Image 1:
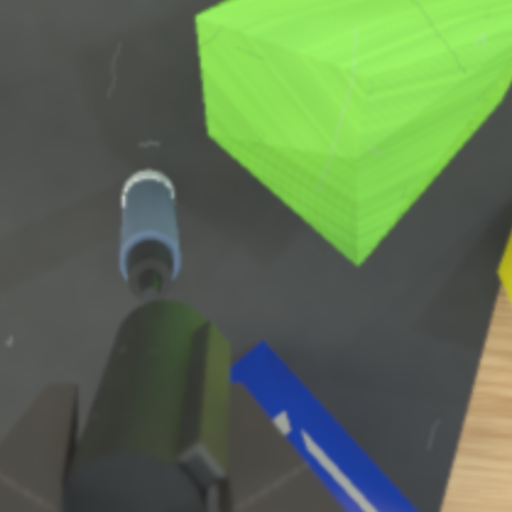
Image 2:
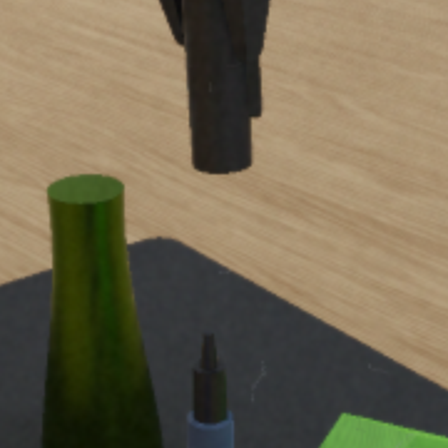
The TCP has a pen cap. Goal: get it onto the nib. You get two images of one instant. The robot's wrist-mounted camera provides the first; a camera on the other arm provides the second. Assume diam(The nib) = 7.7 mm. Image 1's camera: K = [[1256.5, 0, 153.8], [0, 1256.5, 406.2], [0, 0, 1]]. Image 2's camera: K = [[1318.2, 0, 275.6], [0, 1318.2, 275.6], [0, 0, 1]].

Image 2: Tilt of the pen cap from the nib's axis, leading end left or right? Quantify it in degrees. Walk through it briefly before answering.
Leading end at [222, 165]
30 mm back along its center line: [214, 16]
If it were straight, that would be at [220, 18]
The difference has a component of 5.9 px left
At about 5.2 px/mm, that's 5.9 / 5.2 = 1.1 mm
Its rear end leans asin(1.1 / 30) = 2° that way, so its leading end points right
Final answer: right, 2 degrees

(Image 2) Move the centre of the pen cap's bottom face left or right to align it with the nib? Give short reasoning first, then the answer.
Leading end at [222, 165], nib at [208, 332]
Gap along the axis ≈ 37.5 mm
Pushed straight on, it lands at [225, 328]
Its miss has a component of 16.8 px right
Scale that way ≈ 4.69 px/mm
Offset = 16.8 / 4.69 = 3.6 mm
Final answer: left

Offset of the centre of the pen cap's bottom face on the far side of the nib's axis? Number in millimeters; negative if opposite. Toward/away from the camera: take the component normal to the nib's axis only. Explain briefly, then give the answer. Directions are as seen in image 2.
Image 2: leading end at [222, 165], nib at [208, 332]
Image 1: leading end at [165, 348], nib at [150, 294]
Let g be the gap along the axis, d the offset away from image 2's camera, and s the offset to the right in image 2
s ≈ 3.6 mm
In image 2 it looks 33.6 mm out along the axis: 0.88 g + 0.48 d = 33.6
In image 1 it looks 6.4 mm out along the axis: 0.26 g - 0.71 d - 0.66 s = 6.4
Solving: g = 37.4 mm, d = 1.4 mm
Final answer: 1.4

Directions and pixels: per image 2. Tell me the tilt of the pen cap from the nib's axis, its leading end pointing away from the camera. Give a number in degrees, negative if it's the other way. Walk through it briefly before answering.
If it were straight, the pen cap would be seen about 69° from end-on
It's seen about 73° from end-on
Its rear end leans 73 - 69 = 4° away from the camera, so its leading end points towards the camera
Final answer: -4
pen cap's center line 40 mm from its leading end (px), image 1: [140, 474]
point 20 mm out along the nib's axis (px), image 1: [151, 334]
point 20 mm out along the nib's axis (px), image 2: [206, 247]
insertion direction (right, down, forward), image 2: [0.00, 0.90, 0.44]
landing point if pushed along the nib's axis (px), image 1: [161, 271]
